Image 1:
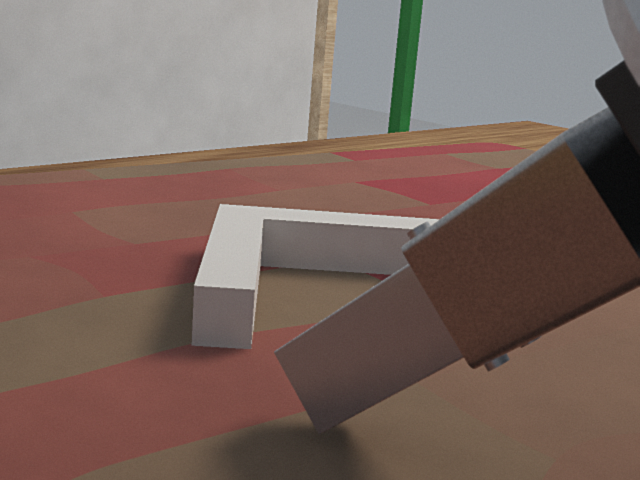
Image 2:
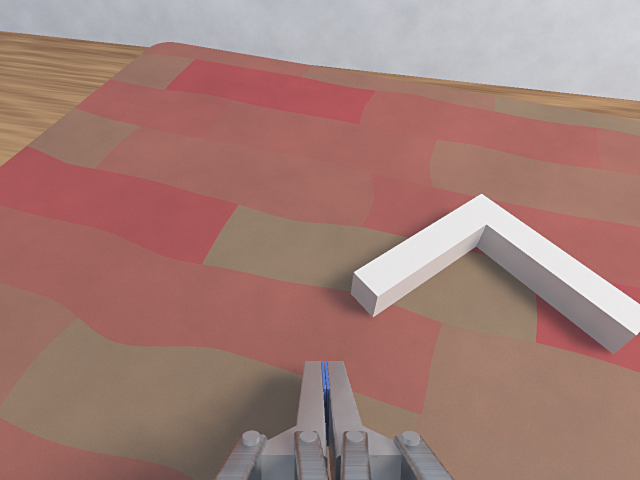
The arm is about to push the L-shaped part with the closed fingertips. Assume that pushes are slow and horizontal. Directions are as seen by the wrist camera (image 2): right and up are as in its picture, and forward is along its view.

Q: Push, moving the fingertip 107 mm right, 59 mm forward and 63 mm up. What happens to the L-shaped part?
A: It slides along with almost no turn.
